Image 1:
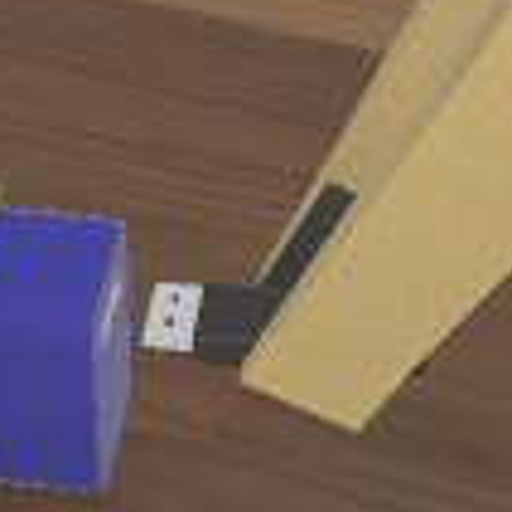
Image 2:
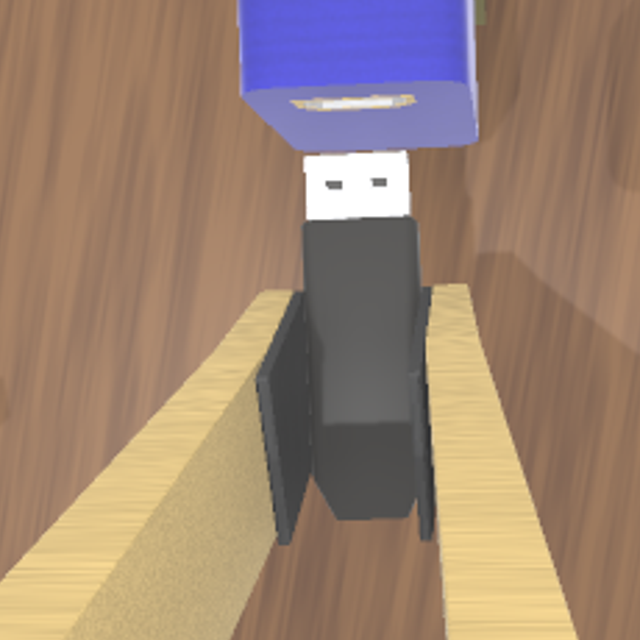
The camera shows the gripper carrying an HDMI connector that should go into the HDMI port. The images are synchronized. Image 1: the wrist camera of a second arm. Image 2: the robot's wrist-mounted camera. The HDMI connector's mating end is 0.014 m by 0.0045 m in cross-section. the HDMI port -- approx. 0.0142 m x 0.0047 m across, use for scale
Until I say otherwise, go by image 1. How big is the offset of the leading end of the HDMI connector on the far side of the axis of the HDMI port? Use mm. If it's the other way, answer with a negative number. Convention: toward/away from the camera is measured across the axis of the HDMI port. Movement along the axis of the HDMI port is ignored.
0
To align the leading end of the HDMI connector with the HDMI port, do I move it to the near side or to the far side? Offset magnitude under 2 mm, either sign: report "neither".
neither
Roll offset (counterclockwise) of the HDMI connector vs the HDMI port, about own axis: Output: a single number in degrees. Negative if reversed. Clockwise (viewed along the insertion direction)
0
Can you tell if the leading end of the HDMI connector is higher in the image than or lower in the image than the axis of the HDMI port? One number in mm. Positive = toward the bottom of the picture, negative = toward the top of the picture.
0
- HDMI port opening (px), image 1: (109, 312)
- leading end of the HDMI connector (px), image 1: (149, 317)
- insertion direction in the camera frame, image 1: [-0.99, -0.10, 0.07]
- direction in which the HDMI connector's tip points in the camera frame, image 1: [-0.99, -0.10, 0.06]
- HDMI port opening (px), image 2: (355, 103)
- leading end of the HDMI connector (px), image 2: (357, 155)
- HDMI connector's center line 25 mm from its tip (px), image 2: (365, 336)
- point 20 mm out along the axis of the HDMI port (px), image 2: (360, 248)
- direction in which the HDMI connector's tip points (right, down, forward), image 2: [-0.04, -1.00, -0.03]
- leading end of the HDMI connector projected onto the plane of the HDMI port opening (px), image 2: (355, 103)
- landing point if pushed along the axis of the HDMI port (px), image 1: (109, 312)
